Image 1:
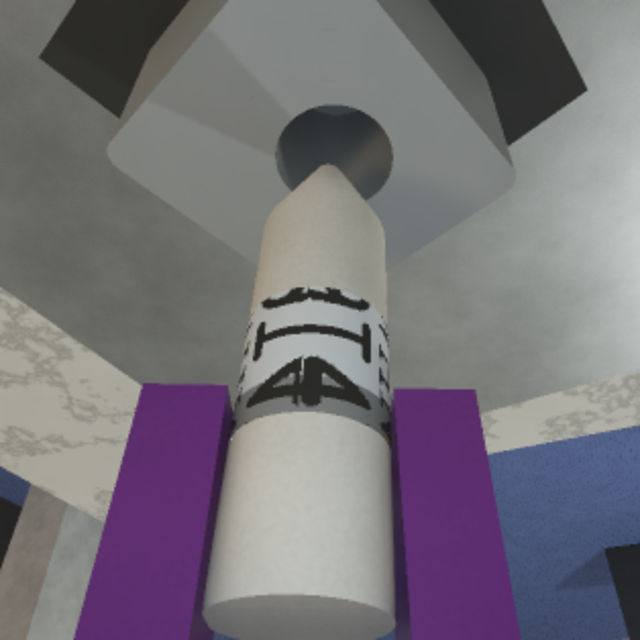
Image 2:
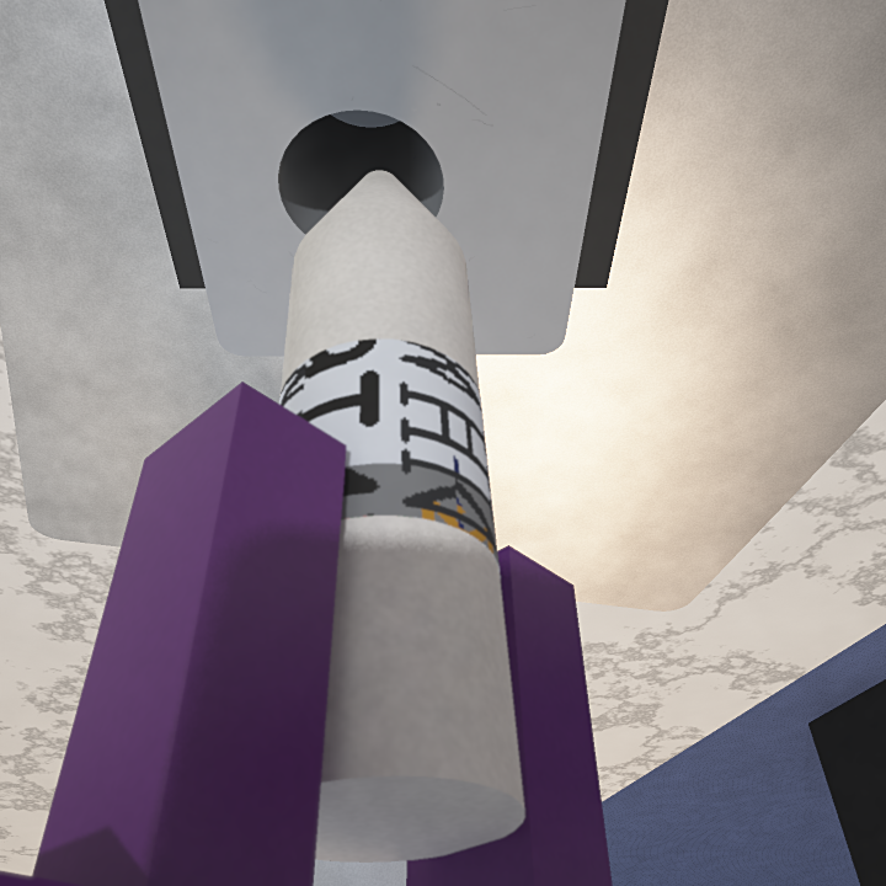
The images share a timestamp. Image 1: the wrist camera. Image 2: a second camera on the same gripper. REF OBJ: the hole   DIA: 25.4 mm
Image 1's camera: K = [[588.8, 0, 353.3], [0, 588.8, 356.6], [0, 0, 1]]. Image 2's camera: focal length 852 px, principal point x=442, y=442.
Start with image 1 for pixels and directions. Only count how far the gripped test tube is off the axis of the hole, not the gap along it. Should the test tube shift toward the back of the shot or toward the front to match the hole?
Toward the front

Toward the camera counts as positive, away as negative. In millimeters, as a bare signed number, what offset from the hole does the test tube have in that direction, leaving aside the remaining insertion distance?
-2.9

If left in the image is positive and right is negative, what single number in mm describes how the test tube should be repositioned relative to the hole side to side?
-1.2 mm
